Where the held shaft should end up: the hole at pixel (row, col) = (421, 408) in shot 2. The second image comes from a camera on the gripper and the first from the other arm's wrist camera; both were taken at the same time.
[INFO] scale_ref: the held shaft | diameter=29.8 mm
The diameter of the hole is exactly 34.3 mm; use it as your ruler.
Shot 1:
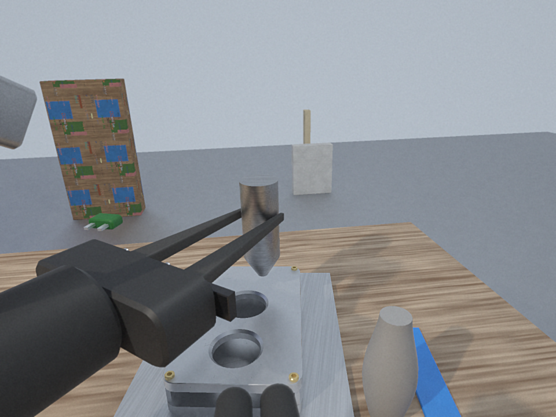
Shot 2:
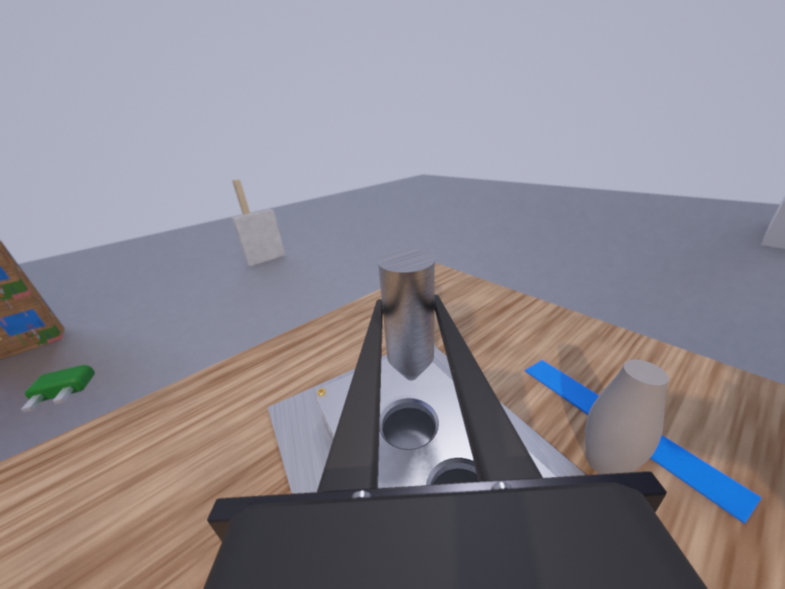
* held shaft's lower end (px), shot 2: [411, 375]
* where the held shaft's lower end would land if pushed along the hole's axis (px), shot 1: [263, 292]

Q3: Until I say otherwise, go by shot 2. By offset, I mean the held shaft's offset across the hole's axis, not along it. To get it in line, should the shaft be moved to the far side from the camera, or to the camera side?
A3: To the camera side, 21.1 mm.

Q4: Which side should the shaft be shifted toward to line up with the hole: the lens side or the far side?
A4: the lens side
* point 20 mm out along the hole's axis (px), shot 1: [244, 282]
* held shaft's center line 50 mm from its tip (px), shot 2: [408, 312]
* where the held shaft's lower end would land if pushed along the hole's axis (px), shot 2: [412, 395]
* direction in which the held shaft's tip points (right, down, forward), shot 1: [0.02, 0.92, 0.38]
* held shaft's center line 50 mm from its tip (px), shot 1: [260, 219]
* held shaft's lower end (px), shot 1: [262, 273]
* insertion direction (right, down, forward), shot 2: [0.08, 0.87, 0.49]
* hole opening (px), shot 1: [245, 303]
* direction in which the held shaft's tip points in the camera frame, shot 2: [0.06, 0.86, 0.50]

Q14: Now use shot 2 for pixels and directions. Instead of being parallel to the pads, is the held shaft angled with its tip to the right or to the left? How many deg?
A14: left, 1 degree
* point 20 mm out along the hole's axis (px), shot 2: [406, 399]

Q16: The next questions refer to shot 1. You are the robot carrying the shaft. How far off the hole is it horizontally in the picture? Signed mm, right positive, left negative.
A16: +15.9 mm

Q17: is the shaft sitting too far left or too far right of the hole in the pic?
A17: too far right
